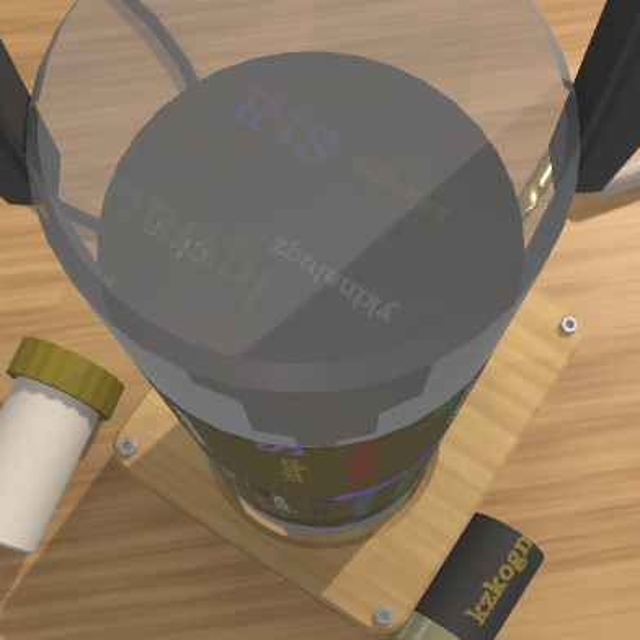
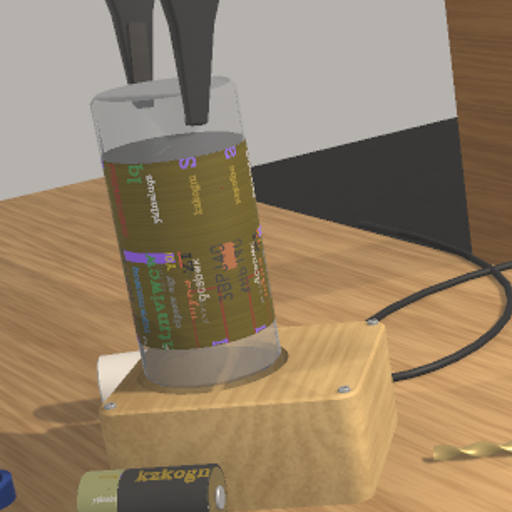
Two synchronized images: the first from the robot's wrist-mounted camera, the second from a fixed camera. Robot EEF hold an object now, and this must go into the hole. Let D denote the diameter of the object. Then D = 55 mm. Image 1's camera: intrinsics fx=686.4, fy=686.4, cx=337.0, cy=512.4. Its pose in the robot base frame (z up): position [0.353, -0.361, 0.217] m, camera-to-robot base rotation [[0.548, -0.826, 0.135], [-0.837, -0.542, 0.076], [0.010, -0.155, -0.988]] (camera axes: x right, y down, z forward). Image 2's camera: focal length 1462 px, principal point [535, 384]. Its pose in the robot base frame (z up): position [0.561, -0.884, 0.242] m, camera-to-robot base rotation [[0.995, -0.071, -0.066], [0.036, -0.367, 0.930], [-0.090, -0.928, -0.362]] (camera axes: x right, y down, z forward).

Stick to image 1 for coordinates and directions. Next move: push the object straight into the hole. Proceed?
Yes. It's lined up and straight, so push it straight in.
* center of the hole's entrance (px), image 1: [322, 432]
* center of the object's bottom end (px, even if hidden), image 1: [323, 430]
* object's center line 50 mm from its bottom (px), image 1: [318, 357]
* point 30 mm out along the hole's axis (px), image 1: [321, 394]
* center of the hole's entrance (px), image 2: [213, 366]
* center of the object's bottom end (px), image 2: [213, 365]
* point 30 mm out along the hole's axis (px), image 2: [200, 296]
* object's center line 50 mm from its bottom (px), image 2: [192, 246]
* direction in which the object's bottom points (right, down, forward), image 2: [0.09, 0.93, 0.36]
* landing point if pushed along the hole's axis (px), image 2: [214, 366]
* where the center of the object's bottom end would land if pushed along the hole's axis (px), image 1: [323, 431]
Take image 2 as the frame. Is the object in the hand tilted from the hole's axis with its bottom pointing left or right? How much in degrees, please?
0°
